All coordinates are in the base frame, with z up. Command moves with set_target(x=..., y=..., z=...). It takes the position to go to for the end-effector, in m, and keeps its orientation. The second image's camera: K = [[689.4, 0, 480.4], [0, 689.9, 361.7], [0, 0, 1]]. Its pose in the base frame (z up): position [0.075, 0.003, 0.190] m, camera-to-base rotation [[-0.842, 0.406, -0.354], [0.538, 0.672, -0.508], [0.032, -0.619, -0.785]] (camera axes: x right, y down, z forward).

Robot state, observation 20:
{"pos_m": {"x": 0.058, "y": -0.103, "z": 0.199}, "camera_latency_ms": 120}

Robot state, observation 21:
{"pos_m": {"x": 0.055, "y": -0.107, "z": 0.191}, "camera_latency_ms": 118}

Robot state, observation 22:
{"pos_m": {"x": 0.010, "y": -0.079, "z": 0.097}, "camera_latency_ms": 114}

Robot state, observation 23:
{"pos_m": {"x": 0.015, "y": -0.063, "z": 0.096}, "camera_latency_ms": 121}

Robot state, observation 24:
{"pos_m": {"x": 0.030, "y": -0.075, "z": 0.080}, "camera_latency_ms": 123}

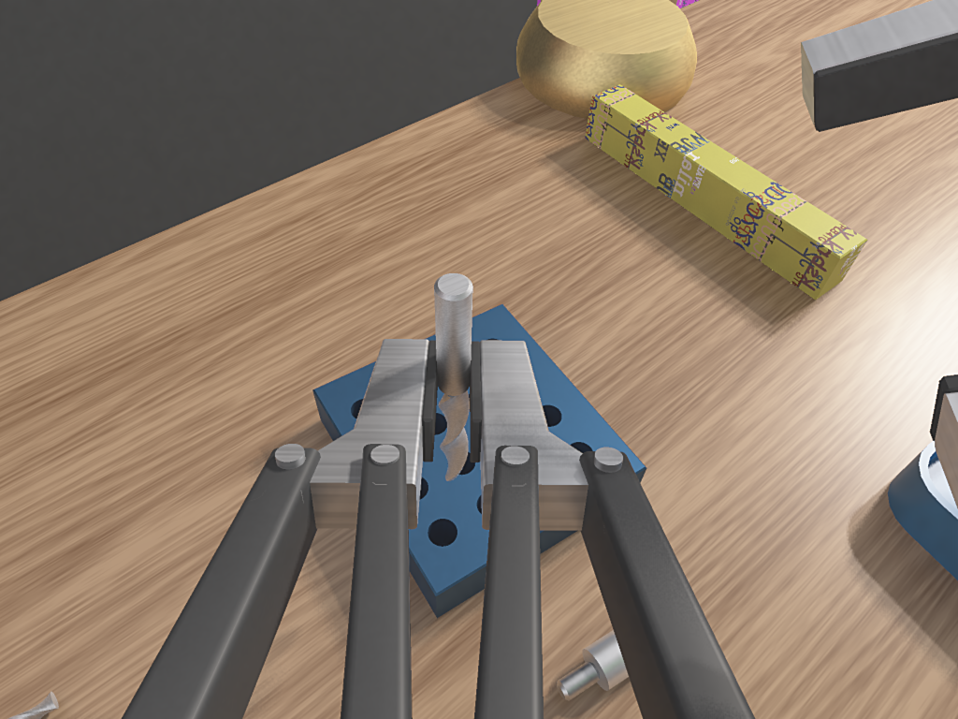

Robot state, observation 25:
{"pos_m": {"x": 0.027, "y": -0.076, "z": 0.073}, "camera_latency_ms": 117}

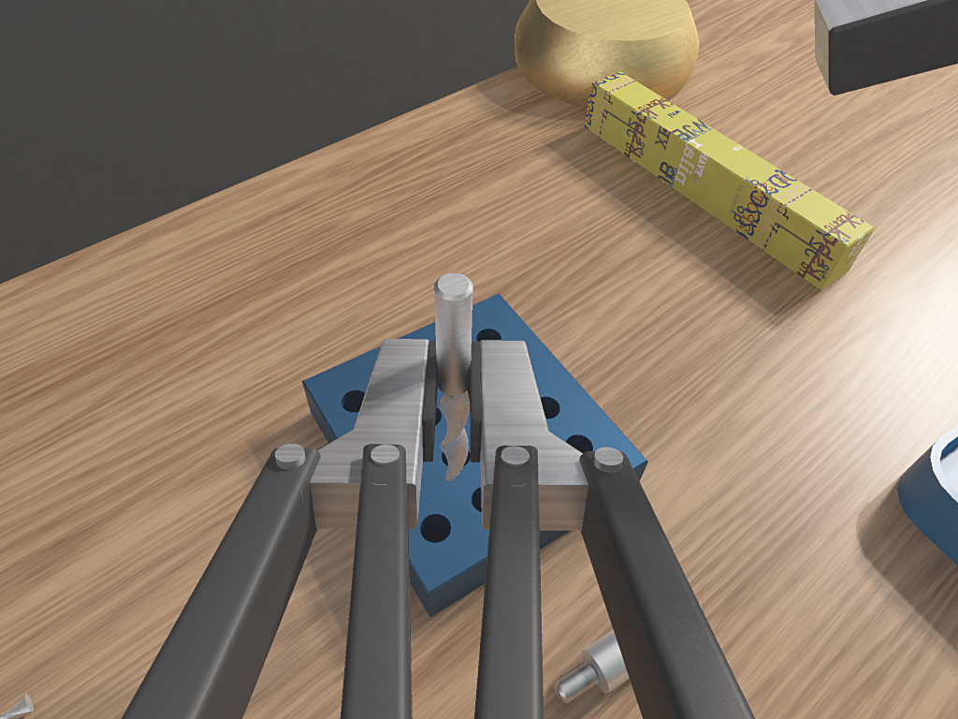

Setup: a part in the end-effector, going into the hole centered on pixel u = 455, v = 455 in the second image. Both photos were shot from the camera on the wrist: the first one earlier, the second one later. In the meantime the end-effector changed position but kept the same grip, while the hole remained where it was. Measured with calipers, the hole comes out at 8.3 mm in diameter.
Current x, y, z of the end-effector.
{"x": 0.027, "y": -0.076, "z": 0.073}
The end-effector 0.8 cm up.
set_target(x=0.027, y=-0.076, z=0.081)
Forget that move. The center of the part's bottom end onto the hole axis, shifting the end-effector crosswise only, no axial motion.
set_target(x=0.019, y=-0.088, z=0.073)
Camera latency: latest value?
117 ms
